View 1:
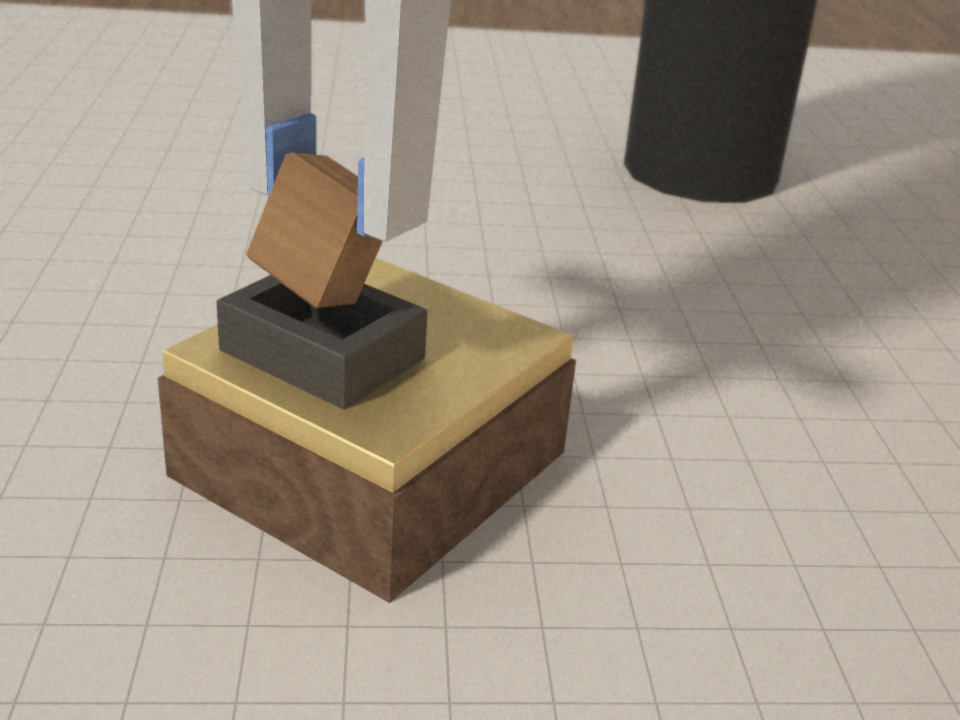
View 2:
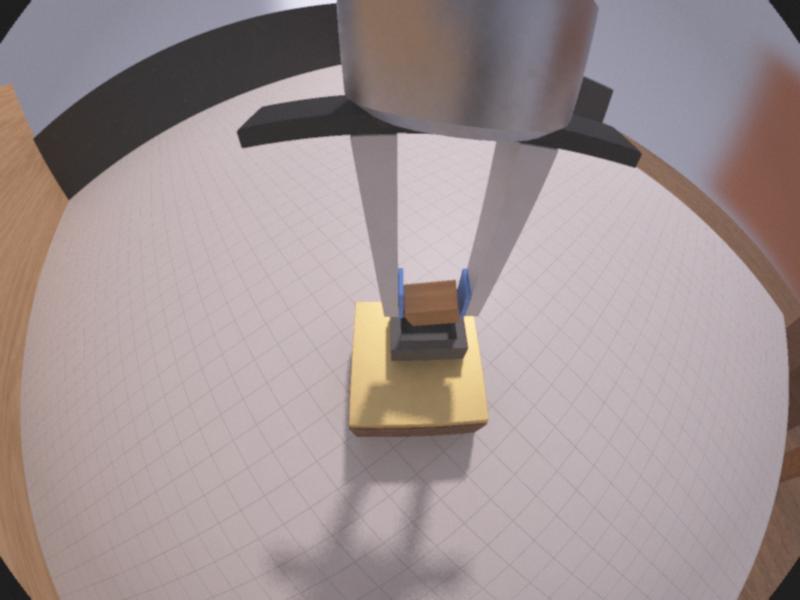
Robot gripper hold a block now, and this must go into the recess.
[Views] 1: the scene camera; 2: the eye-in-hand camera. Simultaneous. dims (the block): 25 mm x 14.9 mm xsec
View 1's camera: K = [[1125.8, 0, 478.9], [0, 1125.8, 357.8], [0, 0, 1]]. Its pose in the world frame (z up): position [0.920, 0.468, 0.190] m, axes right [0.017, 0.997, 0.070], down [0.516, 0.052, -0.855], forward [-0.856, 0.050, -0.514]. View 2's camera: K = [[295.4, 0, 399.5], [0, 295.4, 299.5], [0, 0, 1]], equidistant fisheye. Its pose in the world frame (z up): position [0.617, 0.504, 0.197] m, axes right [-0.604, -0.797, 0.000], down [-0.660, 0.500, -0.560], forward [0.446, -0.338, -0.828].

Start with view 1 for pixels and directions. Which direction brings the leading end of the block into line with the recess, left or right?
right
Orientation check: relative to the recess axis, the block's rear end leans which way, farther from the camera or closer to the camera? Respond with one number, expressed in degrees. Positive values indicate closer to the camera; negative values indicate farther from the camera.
-6
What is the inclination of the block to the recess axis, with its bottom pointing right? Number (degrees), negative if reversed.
-22
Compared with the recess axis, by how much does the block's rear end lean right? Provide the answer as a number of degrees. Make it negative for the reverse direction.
22
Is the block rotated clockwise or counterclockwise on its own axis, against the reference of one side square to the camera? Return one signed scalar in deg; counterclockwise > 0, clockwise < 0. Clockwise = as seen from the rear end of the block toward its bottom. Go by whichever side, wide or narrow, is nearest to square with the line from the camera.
-35
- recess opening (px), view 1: [322, 303]
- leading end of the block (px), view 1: [299, 282]
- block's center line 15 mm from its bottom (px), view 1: [322, 228]
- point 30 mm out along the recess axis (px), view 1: [322, 192]
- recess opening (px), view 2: [428, 323]
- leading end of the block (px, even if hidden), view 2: [435, 310]
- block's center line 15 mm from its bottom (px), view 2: [432, 304]
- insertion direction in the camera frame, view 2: [0.00, 0.56, 0.83]
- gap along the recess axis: 6.4 mm
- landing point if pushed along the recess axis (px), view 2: [434, 316]
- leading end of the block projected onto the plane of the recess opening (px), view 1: [299, 305]
